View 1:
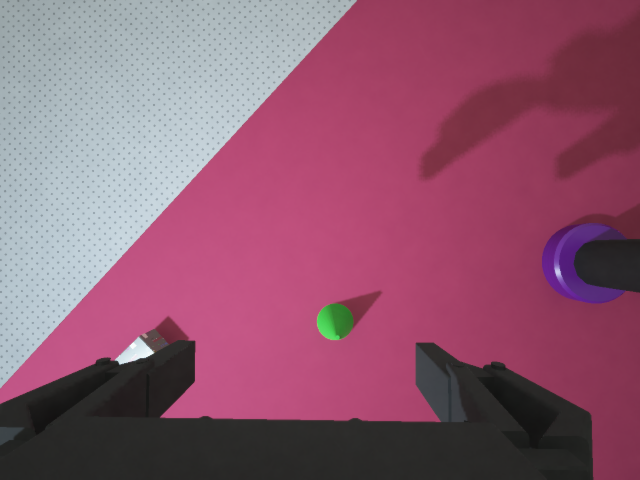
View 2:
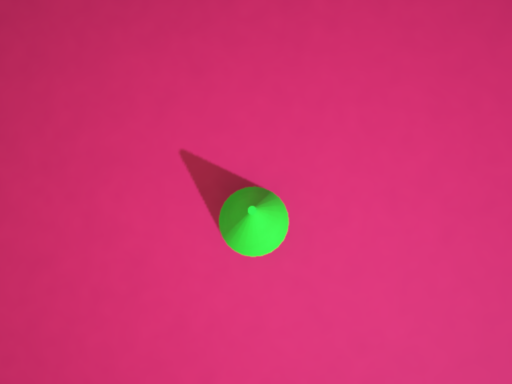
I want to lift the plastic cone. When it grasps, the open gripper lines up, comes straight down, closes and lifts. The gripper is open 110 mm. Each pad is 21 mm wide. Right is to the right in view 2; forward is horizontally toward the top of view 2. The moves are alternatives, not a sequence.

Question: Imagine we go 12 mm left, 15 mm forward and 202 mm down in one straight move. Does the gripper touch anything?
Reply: Yes.

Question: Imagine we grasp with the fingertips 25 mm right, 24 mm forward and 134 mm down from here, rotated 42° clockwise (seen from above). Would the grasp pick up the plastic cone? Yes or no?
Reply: Yes

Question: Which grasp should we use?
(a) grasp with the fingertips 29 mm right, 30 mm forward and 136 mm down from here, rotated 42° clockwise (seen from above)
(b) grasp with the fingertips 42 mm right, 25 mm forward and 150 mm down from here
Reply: (a)

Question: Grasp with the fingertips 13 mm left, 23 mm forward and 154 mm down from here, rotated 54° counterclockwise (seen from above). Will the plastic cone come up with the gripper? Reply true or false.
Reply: false

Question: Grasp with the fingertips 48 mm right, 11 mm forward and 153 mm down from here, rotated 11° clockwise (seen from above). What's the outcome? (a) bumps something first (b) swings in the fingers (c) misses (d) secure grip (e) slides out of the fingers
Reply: c

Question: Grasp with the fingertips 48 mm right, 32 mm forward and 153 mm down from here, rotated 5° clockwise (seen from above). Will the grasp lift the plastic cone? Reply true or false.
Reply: false
